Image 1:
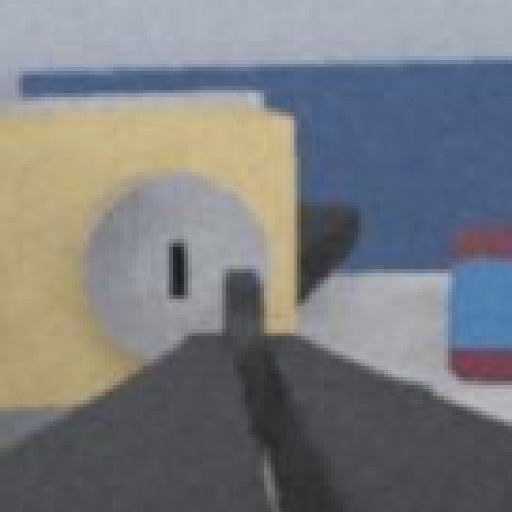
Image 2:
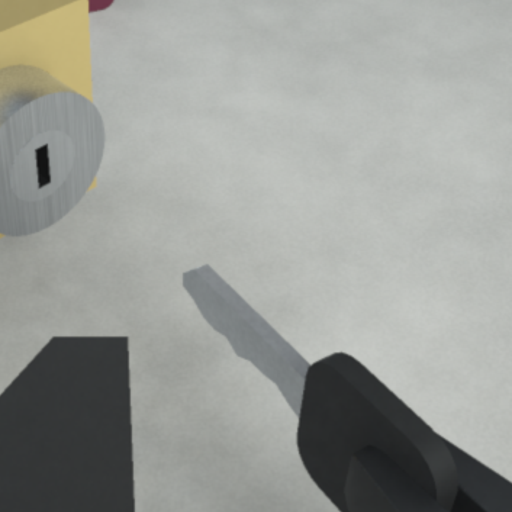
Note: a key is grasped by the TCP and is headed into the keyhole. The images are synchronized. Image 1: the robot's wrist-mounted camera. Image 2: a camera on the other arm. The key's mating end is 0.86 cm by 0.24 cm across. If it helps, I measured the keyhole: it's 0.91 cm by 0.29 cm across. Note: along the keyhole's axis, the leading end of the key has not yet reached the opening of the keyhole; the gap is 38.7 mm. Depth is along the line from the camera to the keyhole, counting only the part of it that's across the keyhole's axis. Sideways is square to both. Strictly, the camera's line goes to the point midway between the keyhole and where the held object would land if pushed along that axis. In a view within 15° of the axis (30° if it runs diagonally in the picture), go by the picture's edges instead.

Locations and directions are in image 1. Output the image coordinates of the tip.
(228, 318)
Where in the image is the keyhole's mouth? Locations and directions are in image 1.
(178, 270)
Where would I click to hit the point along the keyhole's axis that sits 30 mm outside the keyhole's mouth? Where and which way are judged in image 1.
(215, 306)
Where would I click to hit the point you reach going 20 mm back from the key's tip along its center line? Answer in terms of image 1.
(234, 347)
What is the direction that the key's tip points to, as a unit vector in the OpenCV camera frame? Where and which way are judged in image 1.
[0.00, -0.19, 0.98]
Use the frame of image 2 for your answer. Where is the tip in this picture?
(189, 276)
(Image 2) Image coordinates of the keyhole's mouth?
(43, 166)
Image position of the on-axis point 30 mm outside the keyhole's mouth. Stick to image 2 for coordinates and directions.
(152, 248)
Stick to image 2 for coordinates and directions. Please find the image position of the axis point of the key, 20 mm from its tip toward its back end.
(267, 355)
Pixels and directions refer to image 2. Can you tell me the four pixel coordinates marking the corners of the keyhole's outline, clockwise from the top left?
(34, 149), (47, 143), (50, 182), (38, 188)
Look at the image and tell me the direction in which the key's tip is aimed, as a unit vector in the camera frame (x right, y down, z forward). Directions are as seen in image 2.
[-0.50, -0.51, 0.69]
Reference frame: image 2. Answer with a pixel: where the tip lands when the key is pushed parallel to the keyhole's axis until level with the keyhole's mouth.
(42, 166)
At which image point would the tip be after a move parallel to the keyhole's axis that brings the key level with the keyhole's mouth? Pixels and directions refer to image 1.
(178, 270)
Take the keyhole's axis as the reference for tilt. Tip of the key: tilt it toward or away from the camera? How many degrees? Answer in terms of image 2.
Toward, 7°
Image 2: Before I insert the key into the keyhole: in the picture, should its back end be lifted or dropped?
Lifted
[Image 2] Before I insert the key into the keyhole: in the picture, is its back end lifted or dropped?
Dropped
